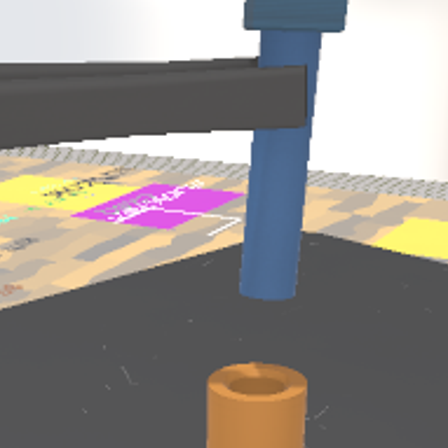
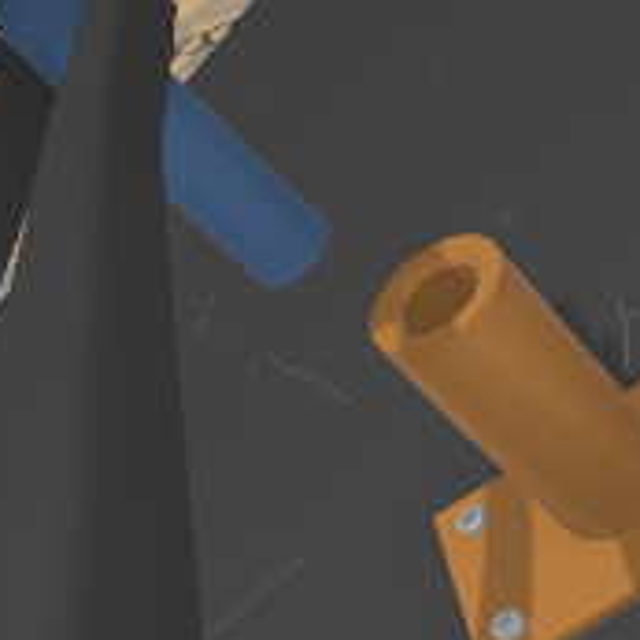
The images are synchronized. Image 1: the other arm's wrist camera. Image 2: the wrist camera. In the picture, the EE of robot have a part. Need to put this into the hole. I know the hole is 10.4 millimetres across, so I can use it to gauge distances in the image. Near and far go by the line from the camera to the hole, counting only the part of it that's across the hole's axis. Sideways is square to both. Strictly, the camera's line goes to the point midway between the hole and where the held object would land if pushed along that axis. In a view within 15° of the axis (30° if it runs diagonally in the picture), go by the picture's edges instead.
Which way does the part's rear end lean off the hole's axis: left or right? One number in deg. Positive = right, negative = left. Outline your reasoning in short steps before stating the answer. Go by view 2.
Lower end at (296, 254)
30 mm back along its center line: (107, 74)
If it were straight, that would be at (126, 66)
The difference has a component of 20.1 px left
At about 9.4 px/mm, that's 20.1 / 9.4 = 2.1 mm
Its rear end leans asin(2.1 / 30) = 4° that way, so its lower end points right
=> -4
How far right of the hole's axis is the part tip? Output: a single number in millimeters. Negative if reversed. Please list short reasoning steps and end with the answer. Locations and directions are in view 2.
Lower end at (296, 254), hole at (434, 293)
Gap along the axis ≈ 13.5 mm
Pushed straight in, it lands at (366, 327)
Its miss has a component of 73.1 px left
Scale that way ≈ 8.64 px/mm
Offset = 73.1 / 8.64 = 8.5 mm
=> -8.5
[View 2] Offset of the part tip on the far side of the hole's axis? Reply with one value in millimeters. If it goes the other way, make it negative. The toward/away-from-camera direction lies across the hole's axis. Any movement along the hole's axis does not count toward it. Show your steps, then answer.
View 2: lower end at (296, 254), hole at (434, 293)
View 1: lower end at (266, 293), hole at (257, 381)
Let g be the gap along the axis, d the offset away from view 2's camera, and s the offset to the right in view 2
s ≈ -8.5 mm
In view 2 it looks 13.4 mm out along the axis: 0.83 g + 0.56 d + 0.02 s = 13.4
In view 1 it looks 1.2 mm across the axis (right is positive): 0.94 d + 0.33 s = 1.2
Solving: g = 13.5 mm, d = 4.3 mm
=> 4.3
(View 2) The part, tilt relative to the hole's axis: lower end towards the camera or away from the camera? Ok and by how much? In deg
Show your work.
Lower end at (296, 254)
30 mm back along its center line: (107, 74)
If it were straight, that would be at (126, 66)
The difference has a component of 7.0 px away from the camera
At about 2.87 px/mm, that's 7.0 / 2.87 = 2.4 mm
Its rear end leans asin(2.4 / 30) = 5° that way, so its lower end points towards the camera
=> 5° towards
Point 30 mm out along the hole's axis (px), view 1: (263, 216)
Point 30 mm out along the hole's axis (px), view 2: (276, 116)
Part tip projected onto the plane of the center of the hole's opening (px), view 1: (264, 362)
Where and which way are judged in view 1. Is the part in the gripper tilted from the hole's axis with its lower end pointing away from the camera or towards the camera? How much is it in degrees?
5° towards
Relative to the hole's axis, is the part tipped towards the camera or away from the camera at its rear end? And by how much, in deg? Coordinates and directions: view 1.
5° away
